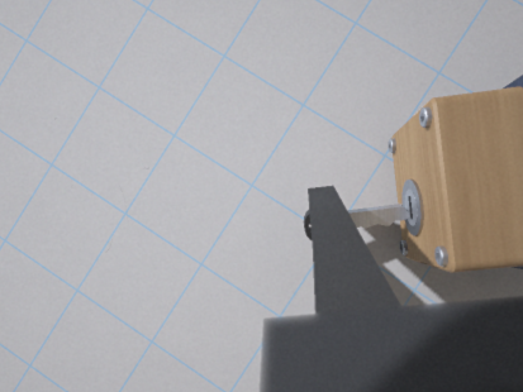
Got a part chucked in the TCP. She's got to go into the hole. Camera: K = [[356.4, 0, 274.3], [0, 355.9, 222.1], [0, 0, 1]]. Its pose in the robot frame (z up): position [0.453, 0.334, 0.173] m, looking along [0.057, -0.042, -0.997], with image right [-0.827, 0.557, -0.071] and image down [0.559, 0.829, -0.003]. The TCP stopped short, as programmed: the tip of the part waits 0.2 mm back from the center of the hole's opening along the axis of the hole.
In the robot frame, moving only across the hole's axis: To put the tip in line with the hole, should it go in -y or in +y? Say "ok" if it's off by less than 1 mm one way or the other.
-y
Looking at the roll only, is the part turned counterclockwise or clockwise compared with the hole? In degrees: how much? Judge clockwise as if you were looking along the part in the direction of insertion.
Hard to tell from this view: probably between 43 degrees clockwise and 15 degrees clockwise. A closer look or another angle would help.
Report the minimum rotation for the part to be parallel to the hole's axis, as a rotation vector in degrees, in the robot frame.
[0, 0, -1]
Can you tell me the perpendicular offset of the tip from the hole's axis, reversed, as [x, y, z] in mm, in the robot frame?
[-1.1, -2.1, 3.9]
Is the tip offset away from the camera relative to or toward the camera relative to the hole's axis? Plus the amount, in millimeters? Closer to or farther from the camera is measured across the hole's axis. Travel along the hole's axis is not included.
Away, 3.9 mm
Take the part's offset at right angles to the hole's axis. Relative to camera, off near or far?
Far
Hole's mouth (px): [410, 207]
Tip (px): [408, 213]
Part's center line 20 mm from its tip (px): [359, 219]
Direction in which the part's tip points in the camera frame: [0.99, -0.12, -0.07]
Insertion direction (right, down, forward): [0.99, -0.11, -0.07]
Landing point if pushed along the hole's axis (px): [408, 213]
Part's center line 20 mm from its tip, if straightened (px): [359, 219]
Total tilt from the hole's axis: 1 degree
